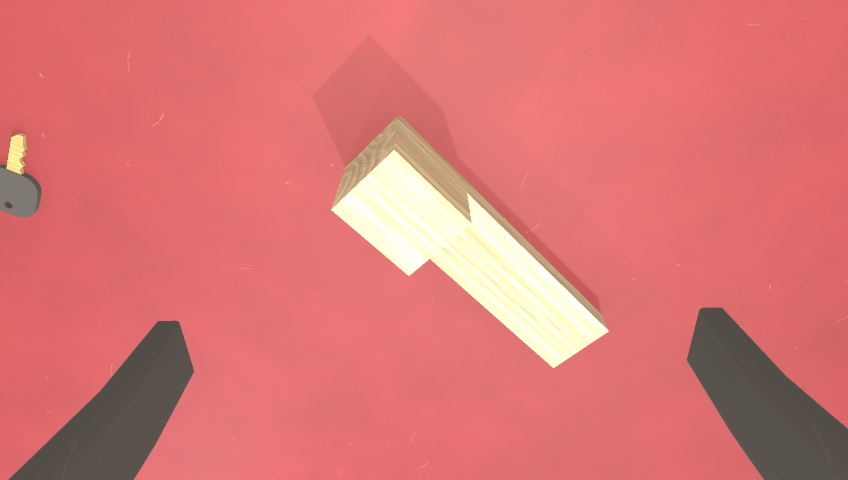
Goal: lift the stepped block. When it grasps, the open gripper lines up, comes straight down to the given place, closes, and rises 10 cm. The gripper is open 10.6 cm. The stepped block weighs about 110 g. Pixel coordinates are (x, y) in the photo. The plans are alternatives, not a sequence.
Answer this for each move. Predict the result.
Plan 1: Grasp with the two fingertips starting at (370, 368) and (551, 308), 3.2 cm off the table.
The fingers miss it, and close on air.
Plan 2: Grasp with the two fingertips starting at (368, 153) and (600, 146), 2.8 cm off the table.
A finger hits the stepped block on the way in.
